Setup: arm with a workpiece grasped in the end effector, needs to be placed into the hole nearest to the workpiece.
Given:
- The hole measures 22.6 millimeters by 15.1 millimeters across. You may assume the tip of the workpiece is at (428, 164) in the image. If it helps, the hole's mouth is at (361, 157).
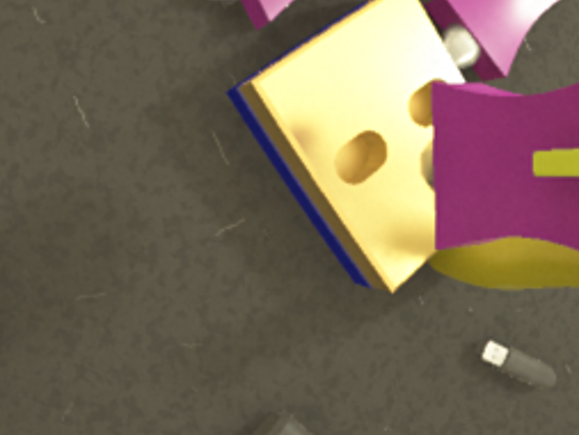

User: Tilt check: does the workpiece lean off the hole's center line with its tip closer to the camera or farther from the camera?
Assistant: Closer
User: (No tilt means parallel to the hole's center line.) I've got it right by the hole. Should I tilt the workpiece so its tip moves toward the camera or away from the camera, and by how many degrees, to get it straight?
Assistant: Tip away from the camera, 2°
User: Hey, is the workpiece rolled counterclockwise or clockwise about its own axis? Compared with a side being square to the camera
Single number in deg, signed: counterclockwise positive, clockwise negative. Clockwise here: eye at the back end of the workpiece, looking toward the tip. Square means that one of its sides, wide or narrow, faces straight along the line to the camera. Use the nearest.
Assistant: 3
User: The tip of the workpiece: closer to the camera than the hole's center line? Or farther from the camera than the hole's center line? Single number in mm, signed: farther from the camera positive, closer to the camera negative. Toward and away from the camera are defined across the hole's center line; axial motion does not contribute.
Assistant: 0
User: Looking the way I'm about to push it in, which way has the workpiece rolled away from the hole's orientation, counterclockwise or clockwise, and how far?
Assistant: Counterclockwise, 56°.
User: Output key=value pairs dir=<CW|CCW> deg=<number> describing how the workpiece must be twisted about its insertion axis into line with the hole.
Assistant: dir=CW deg=56
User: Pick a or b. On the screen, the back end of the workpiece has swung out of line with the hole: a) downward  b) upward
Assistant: a
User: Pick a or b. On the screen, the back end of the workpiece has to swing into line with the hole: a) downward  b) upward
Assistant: b
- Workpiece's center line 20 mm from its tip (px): (468, 165)
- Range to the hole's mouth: 24.0 cm
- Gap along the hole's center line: 45 mm
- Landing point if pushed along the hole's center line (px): (362, 167)
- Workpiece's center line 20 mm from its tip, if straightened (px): (466, 162)
